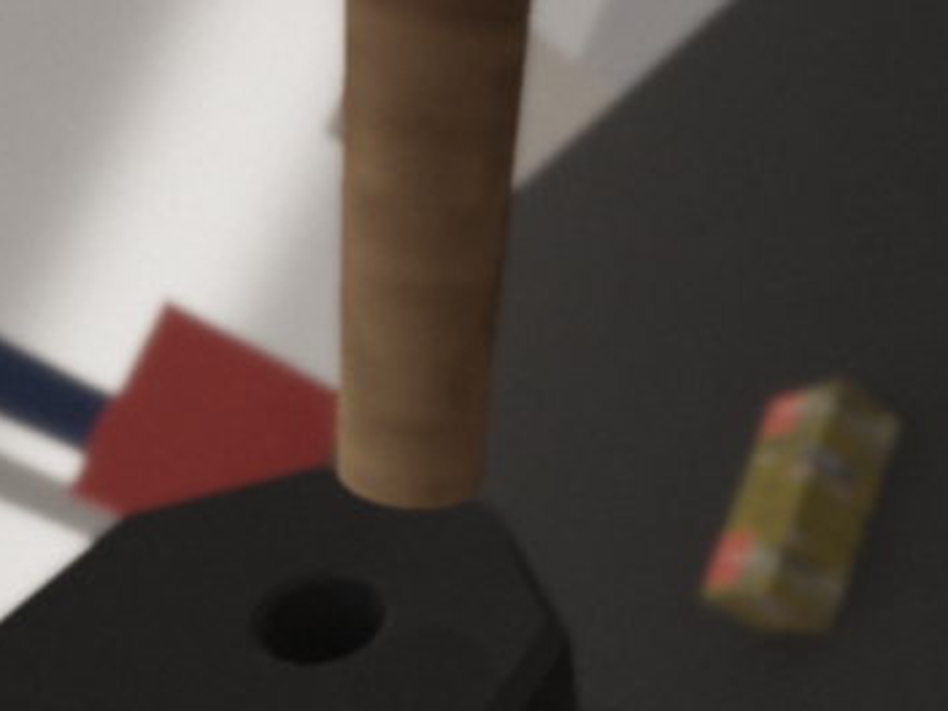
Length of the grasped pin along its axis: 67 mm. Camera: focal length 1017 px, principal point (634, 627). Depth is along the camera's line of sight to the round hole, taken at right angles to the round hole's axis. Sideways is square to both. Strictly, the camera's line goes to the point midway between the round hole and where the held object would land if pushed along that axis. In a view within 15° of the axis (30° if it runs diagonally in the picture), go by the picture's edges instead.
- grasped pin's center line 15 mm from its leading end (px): (426, 202)

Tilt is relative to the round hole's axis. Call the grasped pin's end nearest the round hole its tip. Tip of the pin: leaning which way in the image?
Left
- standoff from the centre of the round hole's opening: 11.5 mm
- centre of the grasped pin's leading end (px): (410, 472)
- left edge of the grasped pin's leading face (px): (338, 472)

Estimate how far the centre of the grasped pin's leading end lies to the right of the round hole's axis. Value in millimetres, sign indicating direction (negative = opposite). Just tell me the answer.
7.4
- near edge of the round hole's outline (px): (330, 655)

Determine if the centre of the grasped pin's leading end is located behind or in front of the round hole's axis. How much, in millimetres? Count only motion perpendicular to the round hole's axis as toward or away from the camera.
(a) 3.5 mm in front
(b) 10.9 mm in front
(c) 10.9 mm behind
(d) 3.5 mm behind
a

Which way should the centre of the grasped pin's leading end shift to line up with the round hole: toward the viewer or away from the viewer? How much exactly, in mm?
3.5 mm away
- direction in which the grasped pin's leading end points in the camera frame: [-0.18, 0.79, 0.58]
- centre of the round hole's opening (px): (321, 613)
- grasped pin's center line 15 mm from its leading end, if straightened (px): (352, 209)

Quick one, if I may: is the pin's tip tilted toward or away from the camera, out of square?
Toward

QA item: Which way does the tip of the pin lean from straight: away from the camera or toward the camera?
The tip leans 2° toward the camera.
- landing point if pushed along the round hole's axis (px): (443, 618)
